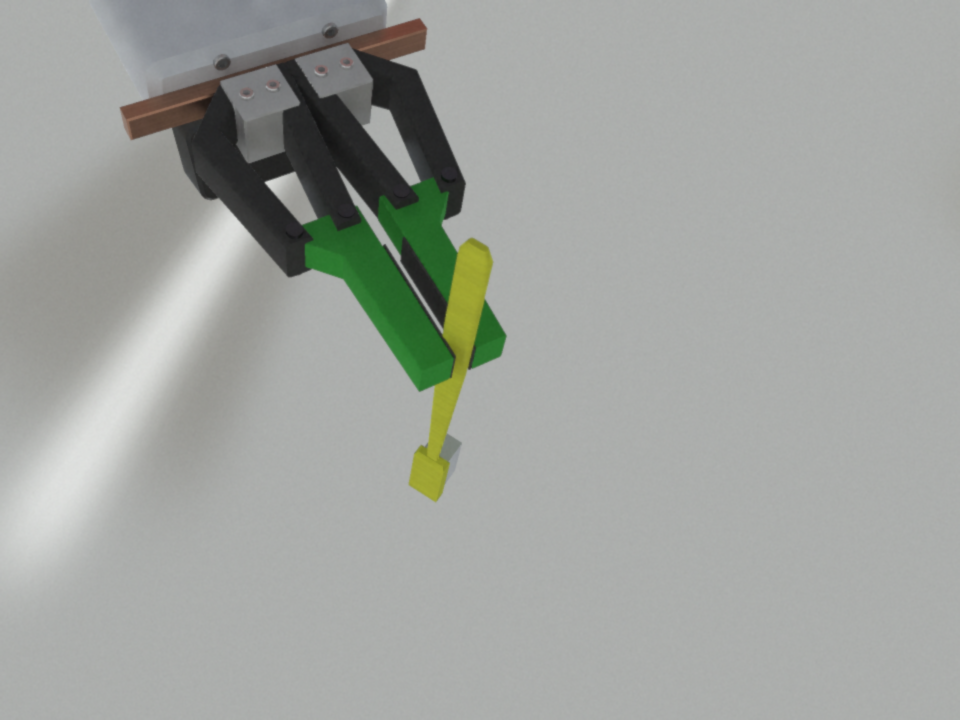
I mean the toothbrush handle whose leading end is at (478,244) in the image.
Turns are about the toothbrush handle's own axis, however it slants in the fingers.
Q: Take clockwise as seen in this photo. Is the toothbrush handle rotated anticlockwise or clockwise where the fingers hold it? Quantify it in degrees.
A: 28° anticlockwise
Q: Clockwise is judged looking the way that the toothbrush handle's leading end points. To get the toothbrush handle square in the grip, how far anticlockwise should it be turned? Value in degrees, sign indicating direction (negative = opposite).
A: 28
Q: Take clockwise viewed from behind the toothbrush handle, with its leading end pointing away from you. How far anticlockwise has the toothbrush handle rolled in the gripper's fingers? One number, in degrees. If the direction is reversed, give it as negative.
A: -28
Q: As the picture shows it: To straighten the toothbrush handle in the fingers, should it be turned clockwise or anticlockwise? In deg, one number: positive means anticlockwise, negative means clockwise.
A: -28
